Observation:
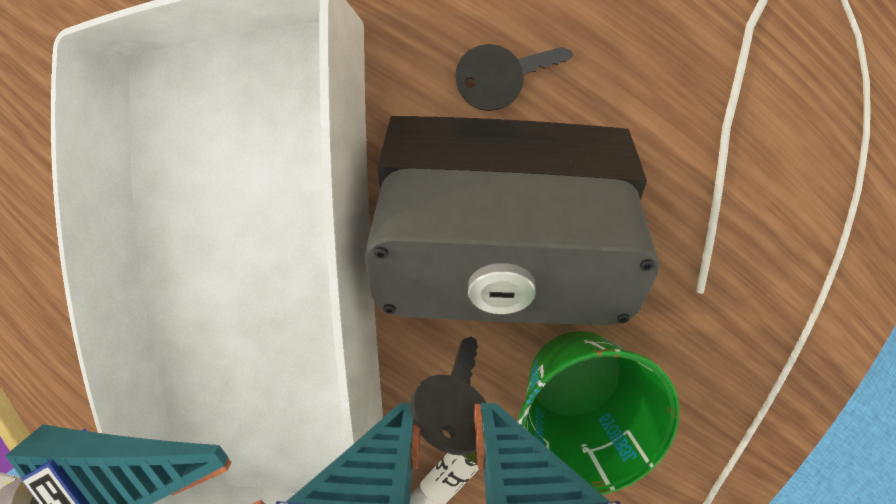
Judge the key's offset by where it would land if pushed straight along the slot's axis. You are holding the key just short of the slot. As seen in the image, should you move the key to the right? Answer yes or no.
Yes
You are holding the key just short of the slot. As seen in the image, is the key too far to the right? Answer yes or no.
No
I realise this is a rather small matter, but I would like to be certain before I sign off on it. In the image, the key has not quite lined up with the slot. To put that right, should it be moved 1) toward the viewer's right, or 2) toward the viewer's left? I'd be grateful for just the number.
1
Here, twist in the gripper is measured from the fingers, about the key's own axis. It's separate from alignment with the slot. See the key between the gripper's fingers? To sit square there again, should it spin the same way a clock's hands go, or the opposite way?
It should spin the opposite way to a clock's hands, by 28°.
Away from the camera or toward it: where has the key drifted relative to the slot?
Away from it
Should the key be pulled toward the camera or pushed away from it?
pulled
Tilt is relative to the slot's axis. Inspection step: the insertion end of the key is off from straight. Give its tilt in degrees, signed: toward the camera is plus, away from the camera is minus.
-16°
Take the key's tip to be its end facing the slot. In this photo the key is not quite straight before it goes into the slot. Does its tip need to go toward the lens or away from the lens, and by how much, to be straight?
Toward the lens, 16°
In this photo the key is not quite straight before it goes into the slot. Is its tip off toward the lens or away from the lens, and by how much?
Away from the lens, 16°
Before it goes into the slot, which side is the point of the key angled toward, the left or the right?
It's angled toward the right.
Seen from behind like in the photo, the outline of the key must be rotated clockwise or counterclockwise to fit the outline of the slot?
counterclockwise
